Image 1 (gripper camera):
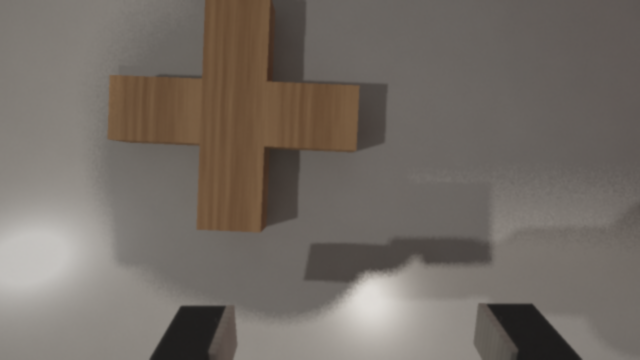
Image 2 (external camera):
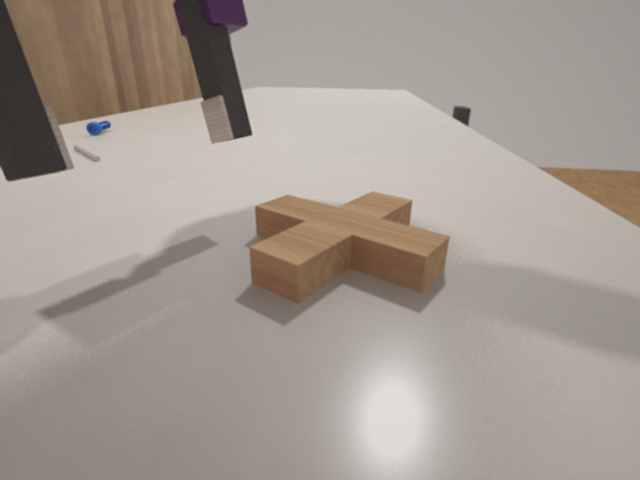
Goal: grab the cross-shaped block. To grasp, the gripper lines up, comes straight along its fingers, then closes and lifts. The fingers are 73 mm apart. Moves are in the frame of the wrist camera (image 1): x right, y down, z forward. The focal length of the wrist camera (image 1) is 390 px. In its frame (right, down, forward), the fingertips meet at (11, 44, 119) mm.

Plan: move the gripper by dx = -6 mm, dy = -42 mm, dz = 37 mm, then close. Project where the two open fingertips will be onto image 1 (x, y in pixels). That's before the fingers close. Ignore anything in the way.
(240, 187) and (422, 185)

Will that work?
No

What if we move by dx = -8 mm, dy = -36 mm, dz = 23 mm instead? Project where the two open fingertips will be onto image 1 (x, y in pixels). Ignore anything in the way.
(228, 202) and (428, 201)

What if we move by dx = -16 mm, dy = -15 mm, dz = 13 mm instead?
(197, 267) and (412, 266)

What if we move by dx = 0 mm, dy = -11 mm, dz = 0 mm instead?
(236, 288) and (475, 286)

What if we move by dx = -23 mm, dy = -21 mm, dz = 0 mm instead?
(160, 254) and (399, 253)

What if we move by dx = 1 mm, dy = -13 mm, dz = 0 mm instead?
(240, 282) and (479, 280)

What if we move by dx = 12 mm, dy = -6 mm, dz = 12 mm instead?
(280, 294) and (498, 293)
